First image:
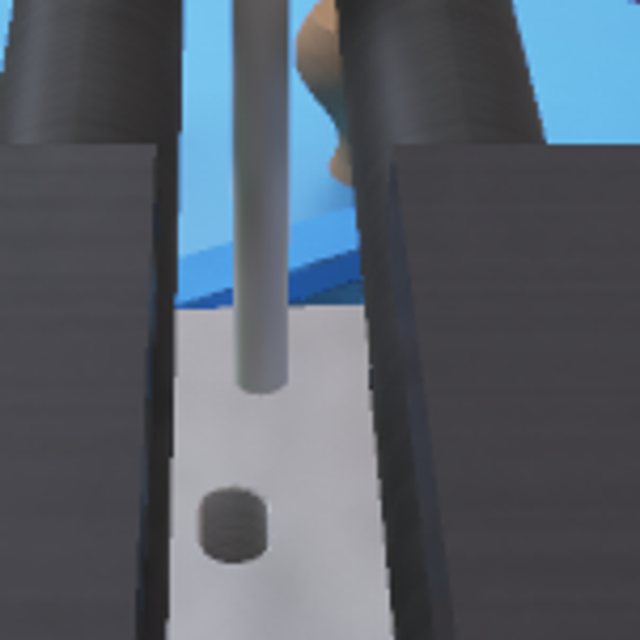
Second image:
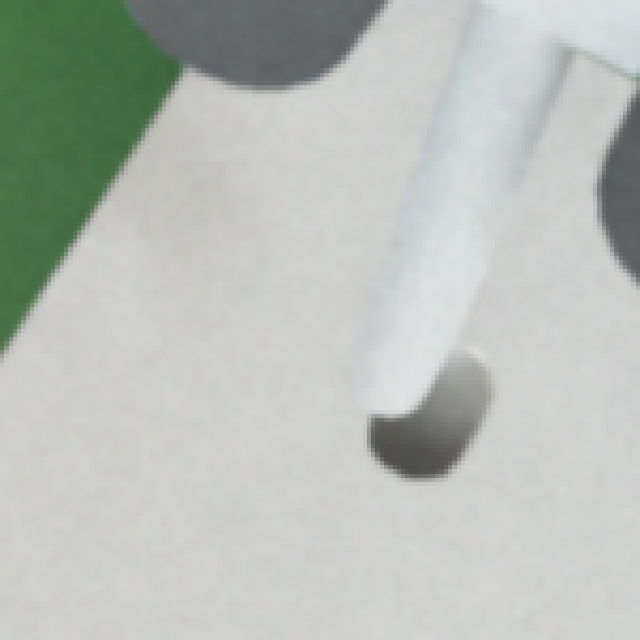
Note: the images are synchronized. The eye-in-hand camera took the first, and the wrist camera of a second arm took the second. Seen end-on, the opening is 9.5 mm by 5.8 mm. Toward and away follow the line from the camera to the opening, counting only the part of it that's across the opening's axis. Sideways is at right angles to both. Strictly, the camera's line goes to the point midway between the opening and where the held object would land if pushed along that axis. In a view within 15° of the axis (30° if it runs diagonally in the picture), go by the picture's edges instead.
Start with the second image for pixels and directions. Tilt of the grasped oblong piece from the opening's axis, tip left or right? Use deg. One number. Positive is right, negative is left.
1
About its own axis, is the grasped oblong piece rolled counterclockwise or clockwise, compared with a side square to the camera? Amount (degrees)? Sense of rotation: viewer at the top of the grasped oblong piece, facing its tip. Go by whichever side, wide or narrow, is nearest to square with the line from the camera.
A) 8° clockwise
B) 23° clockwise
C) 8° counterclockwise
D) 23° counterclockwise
A
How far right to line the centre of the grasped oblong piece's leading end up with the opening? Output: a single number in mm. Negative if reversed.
2.9
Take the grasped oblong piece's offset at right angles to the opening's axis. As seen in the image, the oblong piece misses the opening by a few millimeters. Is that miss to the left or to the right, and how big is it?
To the left, 2.9 mm
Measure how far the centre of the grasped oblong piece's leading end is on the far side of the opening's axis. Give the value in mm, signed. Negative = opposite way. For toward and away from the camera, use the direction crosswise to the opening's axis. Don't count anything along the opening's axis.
-4.3
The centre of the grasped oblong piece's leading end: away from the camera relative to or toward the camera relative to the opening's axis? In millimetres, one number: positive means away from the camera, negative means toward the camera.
-4.3
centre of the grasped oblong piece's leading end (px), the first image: (260, 371)
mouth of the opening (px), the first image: (234, 523)
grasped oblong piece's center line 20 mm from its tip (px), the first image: (260, 155)
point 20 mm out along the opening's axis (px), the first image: (229, 317)
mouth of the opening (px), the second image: (431, 408)
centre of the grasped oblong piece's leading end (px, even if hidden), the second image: (399, 354)
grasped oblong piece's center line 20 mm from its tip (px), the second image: (469, 173)
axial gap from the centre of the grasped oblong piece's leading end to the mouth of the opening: 11.9 mm
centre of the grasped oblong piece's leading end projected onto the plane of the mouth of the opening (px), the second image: (358, 448)
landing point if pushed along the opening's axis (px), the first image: (262, 488)
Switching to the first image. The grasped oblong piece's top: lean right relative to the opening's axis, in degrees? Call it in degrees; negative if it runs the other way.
1
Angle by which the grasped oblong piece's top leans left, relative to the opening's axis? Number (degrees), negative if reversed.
-1
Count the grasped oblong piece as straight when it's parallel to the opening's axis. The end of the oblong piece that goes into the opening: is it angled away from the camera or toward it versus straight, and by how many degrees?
Toward the camera, 2°
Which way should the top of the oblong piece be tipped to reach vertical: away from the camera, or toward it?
toward
